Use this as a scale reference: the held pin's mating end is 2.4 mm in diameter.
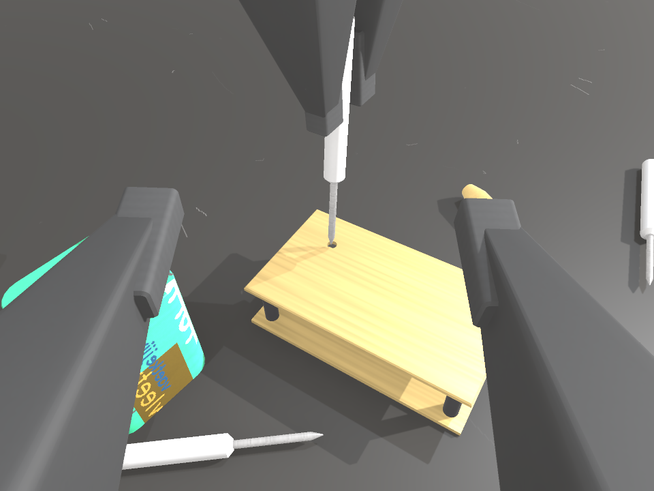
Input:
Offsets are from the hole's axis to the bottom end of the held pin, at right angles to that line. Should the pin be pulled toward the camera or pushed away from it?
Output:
pushed
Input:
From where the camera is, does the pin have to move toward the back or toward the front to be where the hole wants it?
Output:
back
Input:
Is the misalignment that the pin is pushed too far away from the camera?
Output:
No
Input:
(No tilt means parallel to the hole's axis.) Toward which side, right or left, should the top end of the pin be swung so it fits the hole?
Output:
left
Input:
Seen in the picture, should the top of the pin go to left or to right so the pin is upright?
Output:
left
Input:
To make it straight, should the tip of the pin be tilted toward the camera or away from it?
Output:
The tip should be tilted 6° away from the camera.
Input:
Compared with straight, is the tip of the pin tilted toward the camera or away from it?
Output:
The tip is tilted 6° toward the camera.
